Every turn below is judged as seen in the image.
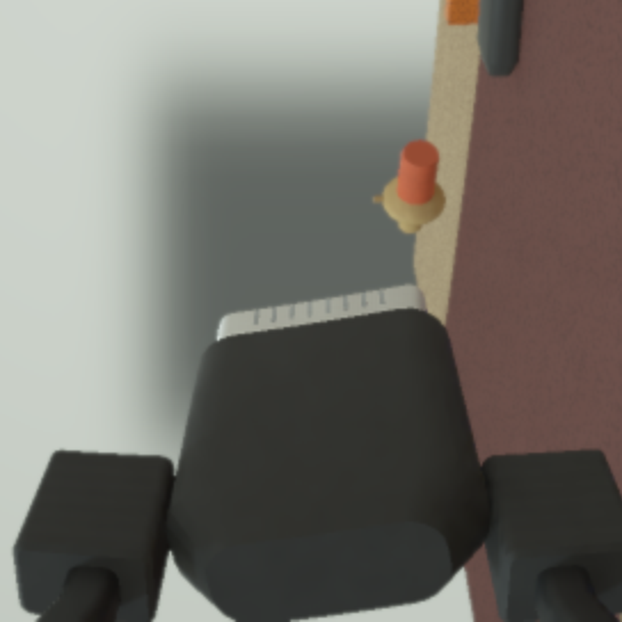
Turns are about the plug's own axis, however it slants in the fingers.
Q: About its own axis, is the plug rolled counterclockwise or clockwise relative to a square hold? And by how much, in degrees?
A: 10° counterclockwise
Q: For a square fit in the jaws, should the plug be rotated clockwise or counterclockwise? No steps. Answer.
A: clockwise
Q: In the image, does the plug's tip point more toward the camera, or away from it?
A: away
